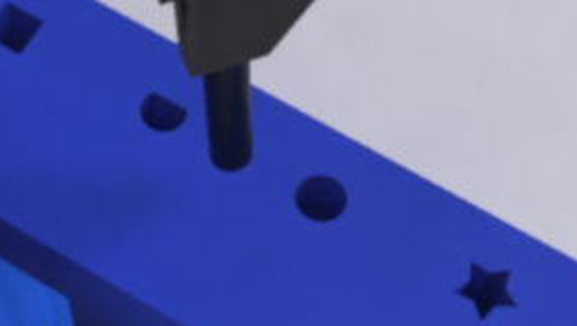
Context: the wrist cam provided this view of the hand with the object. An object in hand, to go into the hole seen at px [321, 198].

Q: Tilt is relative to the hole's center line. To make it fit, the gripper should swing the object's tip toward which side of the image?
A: Left
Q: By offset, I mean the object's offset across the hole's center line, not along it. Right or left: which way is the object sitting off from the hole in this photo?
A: left
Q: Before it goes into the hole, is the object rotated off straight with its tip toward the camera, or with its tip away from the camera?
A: It's rotated with its tip toward the camera.
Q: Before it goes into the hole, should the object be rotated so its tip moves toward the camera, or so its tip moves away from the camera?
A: It should be rotated so its tip moves away from the camera.
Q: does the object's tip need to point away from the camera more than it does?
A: yes
